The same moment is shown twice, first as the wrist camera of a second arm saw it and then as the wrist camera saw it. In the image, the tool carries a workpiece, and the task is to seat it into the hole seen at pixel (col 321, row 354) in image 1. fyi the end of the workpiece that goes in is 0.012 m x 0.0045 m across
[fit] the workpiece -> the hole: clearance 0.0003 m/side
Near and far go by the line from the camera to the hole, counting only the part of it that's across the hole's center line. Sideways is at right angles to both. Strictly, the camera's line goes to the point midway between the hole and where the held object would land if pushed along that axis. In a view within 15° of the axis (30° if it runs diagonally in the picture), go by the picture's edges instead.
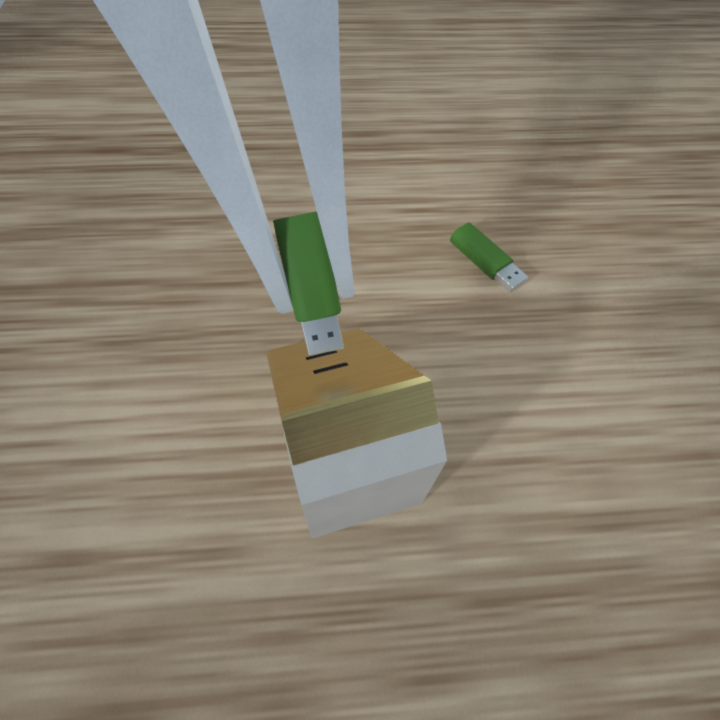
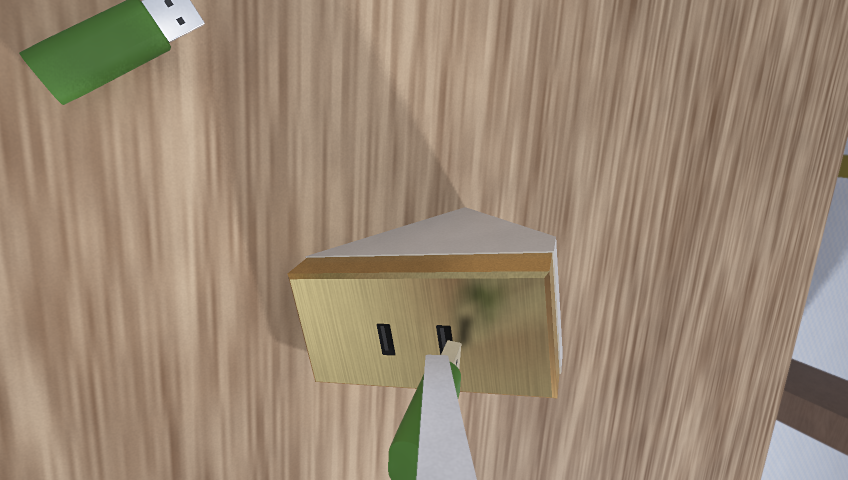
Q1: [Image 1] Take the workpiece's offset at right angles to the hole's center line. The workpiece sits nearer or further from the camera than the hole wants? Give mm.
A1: Nearer, 25 mm.
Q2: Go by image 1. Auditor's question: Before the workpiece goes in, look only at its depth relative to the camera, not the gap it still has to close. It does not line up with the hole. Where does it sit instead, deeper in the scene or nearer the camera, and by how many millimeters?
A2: Nearer the camera, 25 mm
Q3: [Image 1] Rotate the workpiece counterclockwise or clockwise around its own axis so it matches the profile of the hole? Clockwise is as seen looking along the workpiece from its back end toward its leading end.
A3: Counterclockwise
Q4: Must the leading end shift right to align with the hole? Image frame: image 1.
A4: No
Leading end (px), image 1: (326, 350)
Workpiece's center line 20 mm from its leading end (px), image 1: (313, 293)
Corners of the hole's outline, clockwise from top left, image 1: (305, 357), (335, 349), (337, 352), (306, 360)
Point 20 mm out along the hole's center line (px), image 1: (310, 305)
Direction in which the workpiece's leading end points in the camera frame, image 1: [0.19, 0.94, 0.27]
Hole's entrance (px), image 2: (386, 339)
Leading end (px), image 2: (453, 357)
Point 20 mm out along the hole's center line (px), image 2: (363, 375)
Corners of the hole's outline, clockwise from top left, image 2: (376, 323), (389, 323), (395, 355), (382, 355)
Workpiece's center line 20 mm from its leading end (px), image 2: (436, 398)
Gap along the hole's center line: 8 mm
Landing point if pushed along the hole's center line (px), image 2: (458, 343)
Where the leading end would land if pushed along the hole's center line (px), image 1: (331, 371)
